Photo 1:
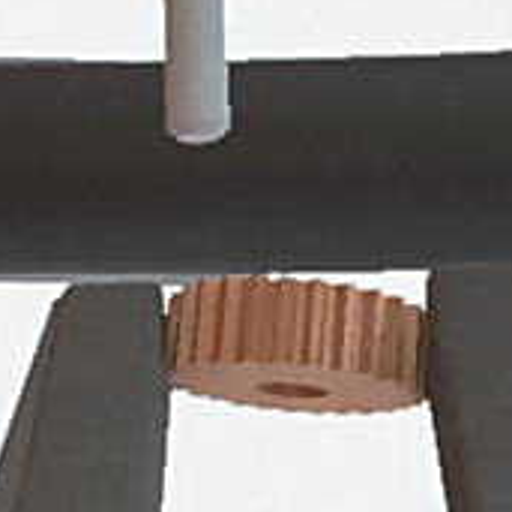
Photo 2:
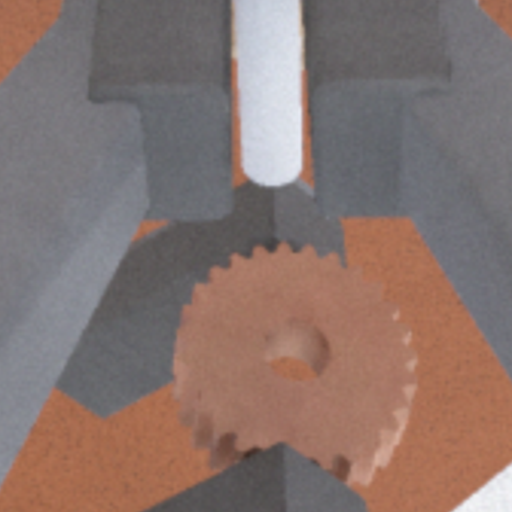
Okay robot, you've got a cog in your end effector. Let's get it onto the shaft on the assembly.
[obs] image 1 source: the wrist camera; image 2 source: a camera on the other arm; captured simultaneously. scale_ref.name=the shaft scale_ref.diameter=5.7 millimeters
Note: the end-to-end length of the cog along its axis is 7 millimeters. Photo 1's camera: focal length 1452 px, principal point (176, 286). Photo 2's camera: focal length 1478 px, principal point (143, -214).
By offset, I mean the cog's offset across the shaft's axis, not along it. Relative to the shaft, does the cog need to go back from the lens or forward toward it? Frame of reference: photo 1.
Forward toward the lens, 1 mm.
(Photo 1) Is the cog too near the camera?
No
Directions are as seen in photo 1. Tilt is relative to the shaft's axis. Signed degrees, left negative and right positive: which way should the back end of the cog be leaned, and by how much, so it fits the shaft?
+7°
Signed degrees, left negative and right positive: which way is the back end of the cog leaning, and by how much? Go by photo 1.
-7°
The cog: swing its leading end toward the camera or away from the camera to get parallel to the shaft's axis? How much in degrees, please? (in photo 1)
7° toward
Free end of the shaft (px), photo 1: (197, 137)
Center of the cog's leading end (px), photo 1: (299, 311)
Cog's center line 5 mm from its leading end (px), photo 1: (294, 366)
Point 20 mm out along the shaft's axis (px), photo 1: (205, 360)
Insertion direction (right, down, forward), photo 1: [-0.03, -0.99, 0.14]
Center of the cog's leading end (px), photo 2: (297, 349)
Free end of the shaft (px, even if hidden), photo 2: (272, 170)
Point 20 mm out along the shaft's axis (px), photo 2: (277, 304)
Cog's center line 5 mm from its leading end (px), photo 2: (291, 375)
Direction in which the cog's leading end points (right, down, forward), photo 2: [0.05, -0.76, -0.65]
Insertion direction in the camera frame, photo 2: [-0.07, -0.84, -0.54]
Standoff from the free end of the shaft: 0.016 m
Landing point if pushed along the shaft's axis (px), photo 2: (294, 240)
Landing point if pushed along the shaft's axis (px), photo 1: (291, 137)
